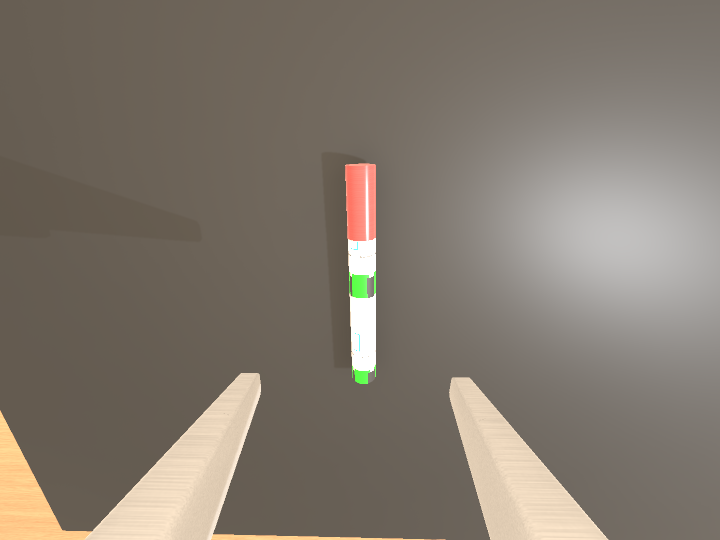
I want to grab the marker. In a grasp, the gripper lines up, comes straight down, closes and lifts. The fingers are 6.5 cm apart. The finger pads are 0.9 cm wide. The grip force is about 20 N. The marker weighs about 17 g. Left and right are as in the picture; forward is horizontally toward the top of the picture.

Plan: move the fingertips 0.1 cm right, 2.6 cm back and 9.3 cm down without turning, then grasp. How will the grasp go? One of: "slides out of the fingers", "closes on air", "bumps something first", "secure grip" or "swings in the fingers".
secure grip

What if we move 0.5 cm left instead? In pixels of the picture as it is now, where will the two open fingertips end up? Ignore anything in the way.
[245, 381] and [434, 385]

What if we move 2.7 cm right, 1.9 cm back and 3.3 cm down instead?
[345, 364] and [486, 367]

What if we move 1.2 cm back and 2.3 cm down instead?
[279, 365] and [433, 369]

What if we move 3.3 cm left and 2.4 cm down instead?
[198, 341] and [356, 344]
